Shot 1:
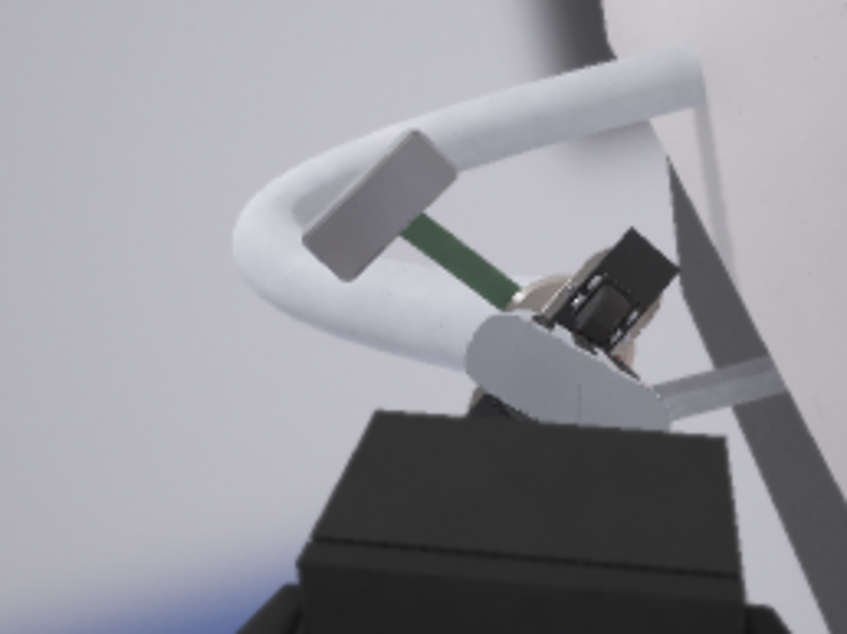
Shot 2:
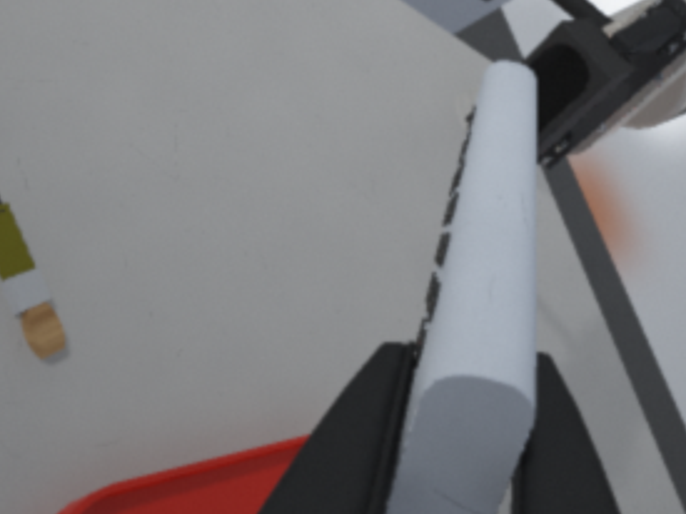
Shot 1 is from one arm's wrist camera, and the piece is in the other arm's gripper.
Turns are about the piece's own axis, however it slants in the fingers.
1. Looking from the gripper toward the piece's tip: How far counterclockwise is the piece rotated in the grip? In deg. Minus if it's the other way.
-12.5
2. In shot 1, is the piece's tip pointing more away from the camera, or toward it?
Toward
